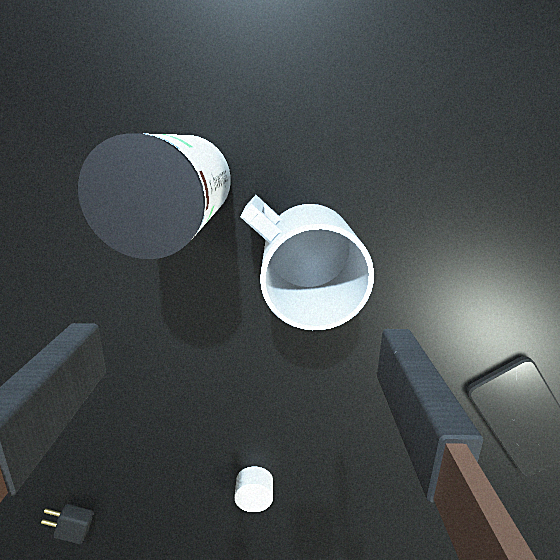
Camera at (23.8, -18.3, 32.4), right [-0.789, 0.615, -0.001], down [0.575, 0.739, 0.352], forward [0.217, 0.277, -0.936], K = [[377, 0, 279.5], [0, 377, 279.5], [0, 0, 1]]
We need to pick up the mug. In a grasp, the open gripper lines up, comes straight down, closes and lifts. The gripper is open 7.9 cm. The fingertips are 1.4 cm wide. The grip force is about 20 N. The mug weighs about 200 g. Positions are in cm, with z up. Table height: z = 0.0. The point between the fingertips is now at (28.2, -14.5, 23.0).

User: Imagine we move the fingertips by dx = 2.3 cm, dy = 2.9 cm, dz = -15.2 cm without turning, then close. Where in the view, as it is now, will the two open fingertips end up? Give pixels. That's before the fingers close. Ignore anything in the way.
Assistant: (206, 281) and (320, 283)

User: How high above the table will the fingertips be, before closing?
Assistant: 7.8 cm

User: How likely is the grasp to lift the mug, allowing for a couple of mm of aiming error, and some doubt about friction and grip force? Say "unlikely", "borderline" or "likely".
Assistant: borderline
